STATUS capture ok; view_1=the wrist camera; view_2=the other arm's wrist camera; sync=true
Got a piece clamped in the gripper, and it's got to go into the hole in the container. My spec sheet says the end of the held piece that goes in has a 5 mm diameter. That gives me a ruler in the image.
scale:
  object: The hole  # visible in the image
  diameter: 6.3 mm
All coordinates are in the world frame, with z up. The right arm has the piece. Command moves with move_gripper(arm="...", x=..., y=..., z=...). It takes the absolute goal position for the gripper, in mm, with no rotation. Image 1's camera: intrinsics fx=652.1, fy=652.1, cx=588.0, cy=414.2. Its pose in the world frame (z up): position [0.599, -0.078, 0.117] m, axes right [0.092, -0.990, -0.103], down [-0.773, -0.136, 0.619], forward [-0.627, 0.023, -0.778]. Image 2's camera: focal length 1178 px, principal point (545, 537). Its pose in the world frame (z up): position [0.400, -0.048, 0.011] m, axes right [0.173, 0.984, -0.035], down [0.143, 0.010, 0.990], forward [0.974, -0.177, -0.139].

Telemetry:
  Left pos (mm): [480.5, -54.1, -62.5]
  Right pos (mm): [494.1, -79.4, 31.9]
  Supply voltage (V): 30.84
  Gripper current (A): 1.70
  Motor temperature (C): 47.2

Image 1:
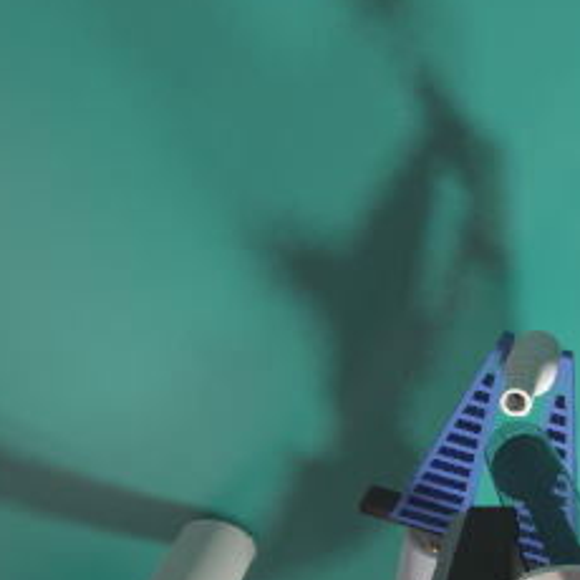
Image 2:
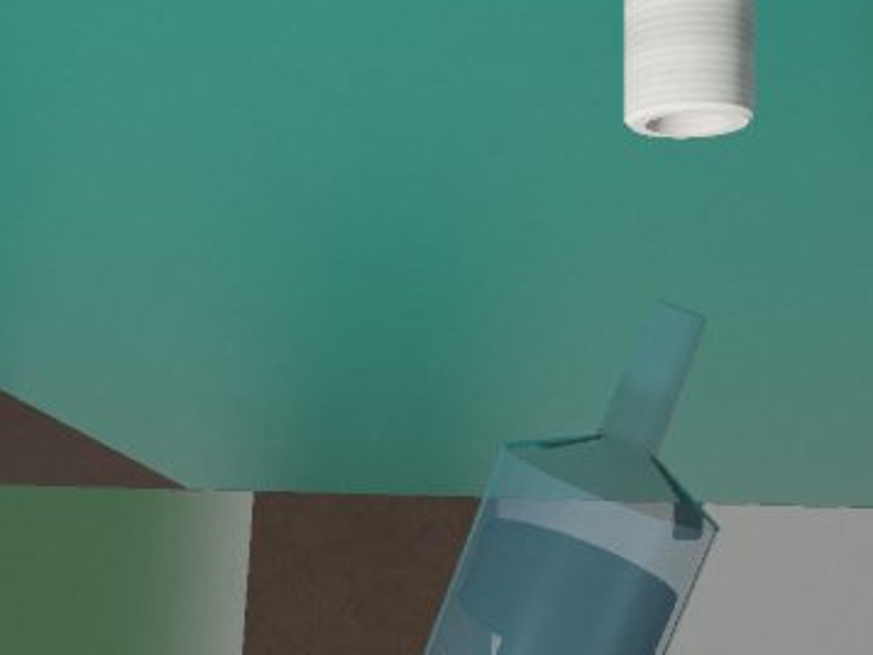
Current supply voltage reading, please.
30.84 V

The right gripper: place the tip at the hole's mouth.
move_gripper(arm="right", x=492.6, y=-79.1, z=18.6)

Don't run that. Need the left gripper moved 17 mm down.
move_gripper(arm="left", x=480.5, y=-54.1, z=-79.5)
